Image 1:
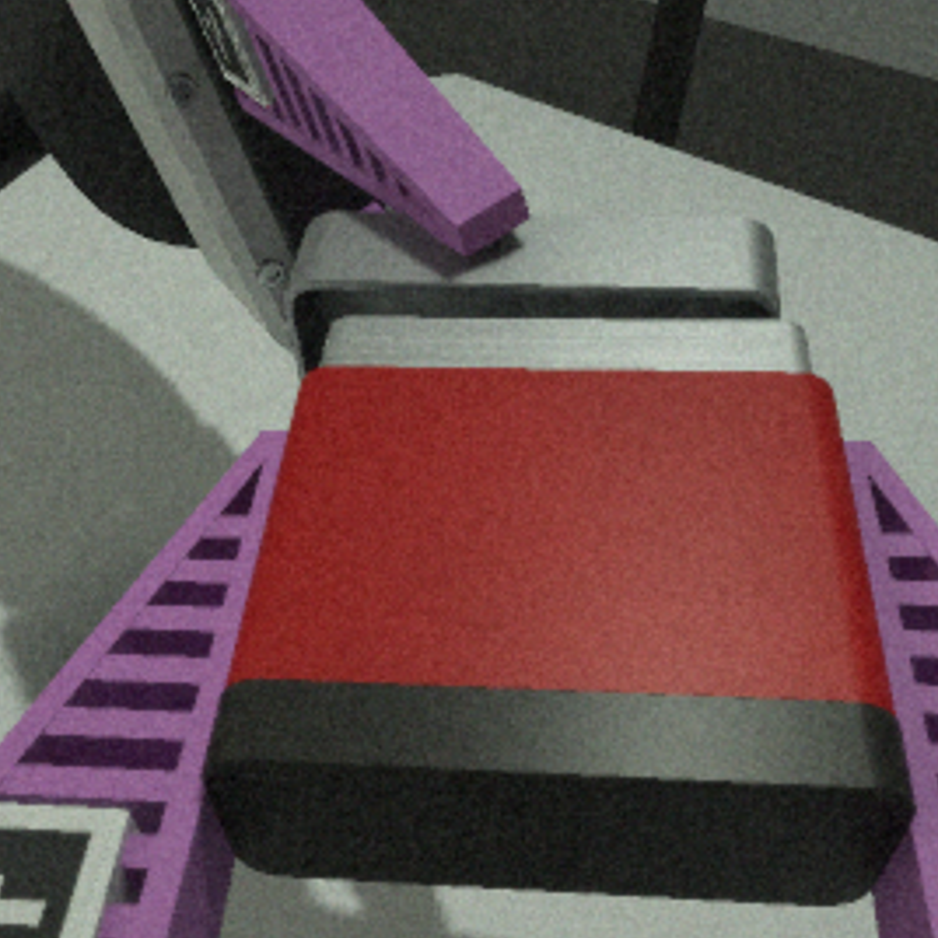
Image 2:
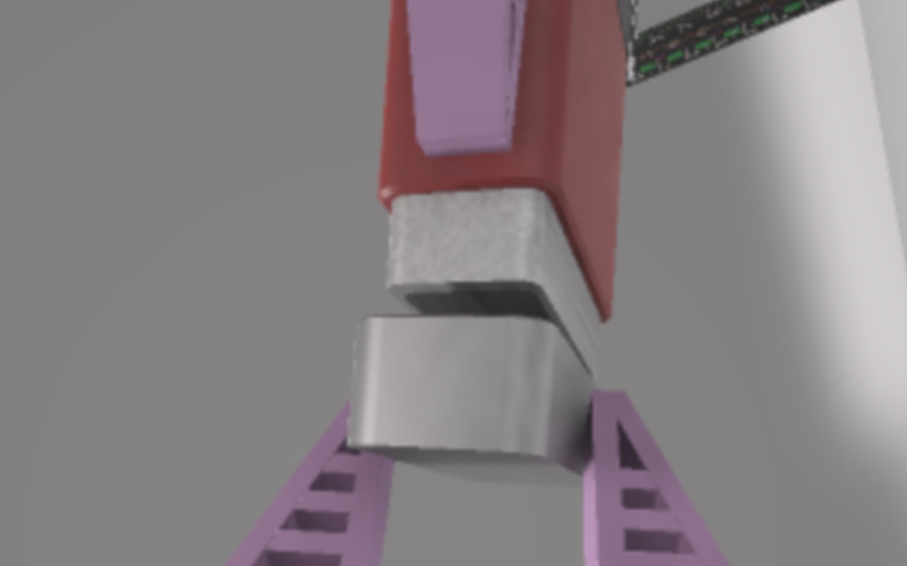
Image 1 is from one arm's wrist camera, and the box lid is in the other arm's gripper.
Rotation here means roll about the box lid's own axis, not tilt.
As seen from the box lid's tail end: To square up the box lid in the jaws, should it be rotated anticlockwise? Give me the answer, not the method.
No
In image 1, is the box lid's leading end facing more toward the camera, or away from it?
Toward
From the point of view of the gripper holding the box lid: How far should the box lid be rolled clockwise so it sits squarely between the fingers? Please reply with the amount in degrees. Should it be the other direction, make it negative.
13
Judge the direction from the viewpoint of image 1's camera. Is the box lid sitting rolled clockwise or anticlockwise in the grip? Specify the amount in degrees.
13° clockwise
